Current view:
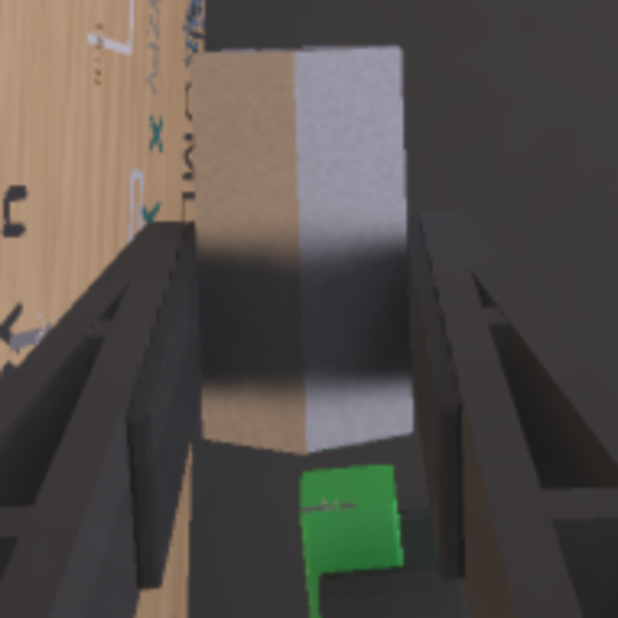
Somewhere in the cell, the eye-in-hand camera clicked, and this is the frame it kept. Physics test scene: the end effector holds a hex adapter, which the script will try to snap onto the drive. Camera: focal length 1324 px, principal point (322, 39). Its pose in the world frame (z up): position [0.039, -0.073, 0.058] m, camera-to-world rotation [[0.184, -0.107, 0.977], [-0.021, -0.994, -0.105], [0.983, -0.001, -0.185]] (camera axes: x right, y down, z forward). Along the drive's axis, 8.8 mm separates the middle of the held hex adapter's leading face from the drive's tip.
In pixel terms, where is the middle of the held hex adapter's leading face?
(309, 418)
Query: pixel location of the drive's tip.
(347, 487)
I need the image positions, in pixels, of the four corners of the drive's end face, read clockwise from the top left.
(302, 471), (392, 463), (396, 503), (299, 512)
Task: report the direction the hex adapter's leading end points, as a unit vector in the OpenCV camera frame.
[0.03, 1.00, 0.01]
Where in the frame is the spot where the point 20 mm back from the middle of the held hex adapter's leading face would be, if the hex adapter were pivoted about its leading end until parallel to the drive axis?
(289, 219)
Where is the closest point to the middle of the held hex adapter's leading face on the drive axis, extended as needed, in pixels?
(339, 403)
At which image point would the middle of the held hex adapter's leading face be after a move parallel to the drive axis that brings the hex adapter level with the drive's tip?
(317, 504)
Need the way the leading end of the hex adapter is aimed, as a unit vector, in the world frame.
[-0.09, -1.00, 0.03]
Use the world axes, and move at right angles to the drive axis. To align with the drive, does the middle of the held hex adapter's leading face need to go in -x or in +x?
+x
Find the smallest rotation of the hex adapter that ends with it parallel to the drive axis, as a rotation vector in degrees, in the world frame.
[-3, 0, 5]
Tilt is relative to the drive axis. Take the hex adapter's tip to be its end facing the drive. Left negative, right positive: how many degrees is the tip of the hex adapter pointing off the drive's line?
-3.7°
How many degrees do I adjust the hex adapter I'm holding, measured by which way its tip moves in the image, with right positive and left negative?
3.7°
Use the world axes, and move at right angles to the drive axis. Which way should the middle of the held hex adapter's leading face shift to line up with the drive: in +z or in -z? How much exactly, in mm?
2 mm +z
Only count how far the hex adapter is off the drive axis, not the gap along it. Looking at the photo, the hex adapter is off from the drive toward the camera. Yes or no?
Yes
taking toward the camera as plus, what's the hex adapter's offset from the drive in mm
+3 mm
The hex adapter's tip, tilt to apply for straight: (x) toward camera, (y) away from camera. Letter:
y
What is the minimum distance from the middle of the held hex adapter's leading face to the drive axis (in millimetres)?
5
